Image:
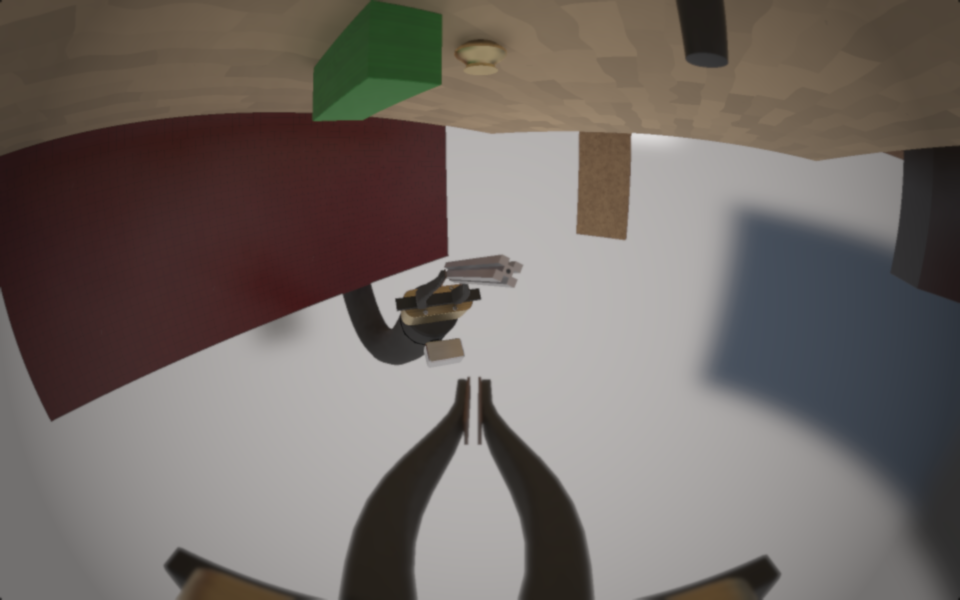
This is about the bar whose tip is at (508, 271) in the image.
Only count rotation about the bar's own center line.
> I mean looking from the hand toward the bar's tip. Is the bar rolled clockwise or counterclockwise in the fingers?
Counterclockwise
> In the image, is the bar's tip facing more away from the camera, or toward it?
Toward
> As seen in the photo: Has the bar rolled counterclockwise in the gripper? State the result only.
No
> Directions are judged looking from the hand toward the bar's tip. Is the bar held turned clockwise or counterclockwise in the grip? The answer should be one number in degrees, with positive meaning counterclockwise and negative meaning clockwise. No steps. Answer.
29
